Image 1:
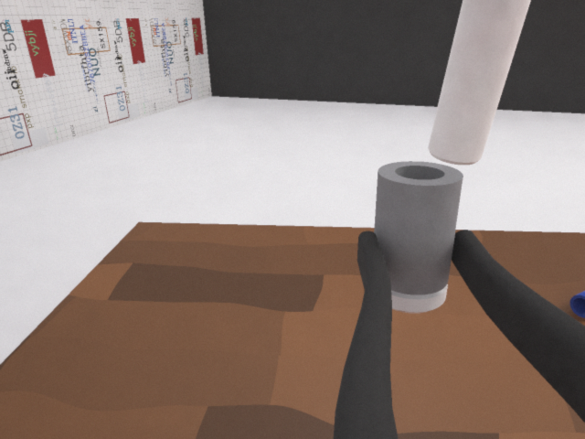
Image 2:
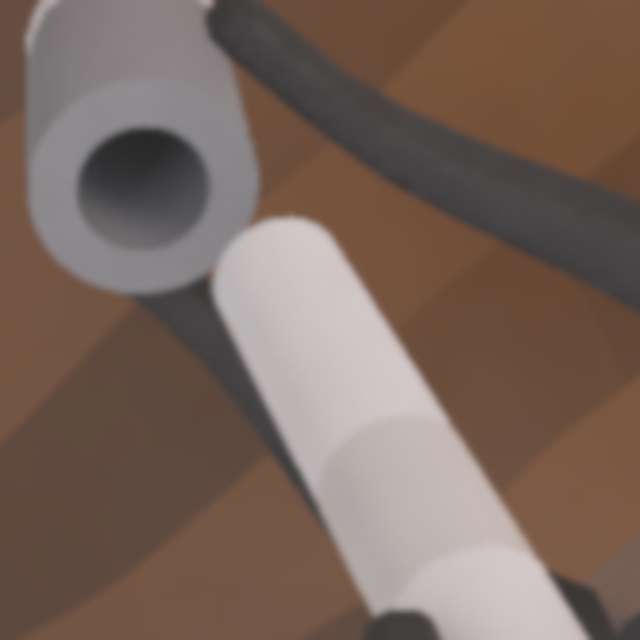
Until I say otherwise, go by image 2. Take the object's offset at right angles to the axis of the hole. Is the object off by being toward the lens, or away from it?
Away from the lens, 8 mm.
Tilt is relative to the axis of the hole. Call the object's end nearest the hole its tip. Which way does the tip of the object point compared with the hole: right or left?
Left
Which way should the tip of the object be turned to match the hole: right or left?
Right
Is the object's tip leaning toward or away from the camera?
It's leaning toward the camera.
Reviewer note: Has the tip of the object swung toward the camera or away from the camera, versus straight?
The tip has swung 4° toward the camera.
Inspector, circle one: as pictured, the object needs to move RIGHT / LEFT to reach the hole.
Left
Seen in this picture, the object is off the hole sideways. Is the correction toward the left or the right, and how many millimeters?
Toward the left, 12 mm
